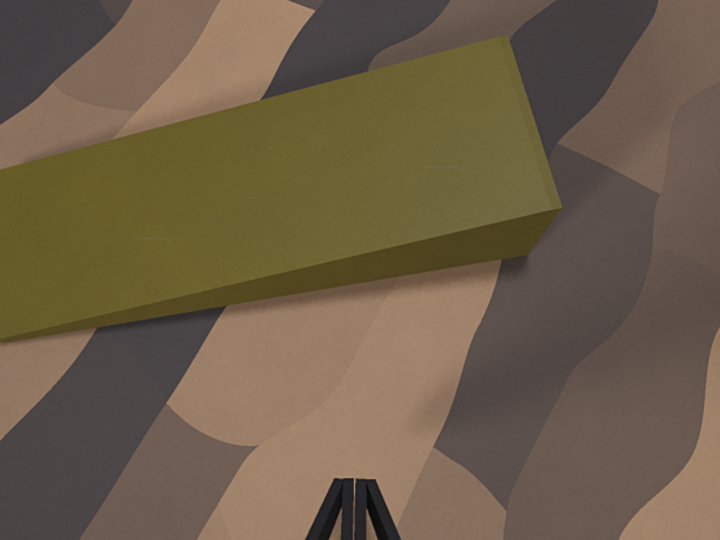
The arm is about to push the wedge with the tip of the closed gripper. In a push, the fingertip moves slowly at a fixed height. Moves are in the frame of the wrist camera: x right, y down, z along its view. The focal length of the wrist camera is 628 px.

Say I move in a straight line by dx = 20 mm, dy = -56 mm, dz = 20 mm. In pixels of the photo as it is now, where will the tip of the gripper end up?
[451, 190]

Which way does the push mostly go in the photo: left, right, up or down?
up

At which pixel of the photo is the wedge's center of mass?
[324, 187]

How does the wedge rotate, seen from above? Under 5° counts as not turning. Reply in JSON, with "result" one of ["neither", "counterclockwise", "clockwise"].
{"result": "counterclockwise"}

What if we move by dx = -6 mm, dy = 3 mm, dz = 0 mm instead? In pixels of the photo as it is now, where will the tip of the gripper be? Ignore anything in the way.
[323, 509]
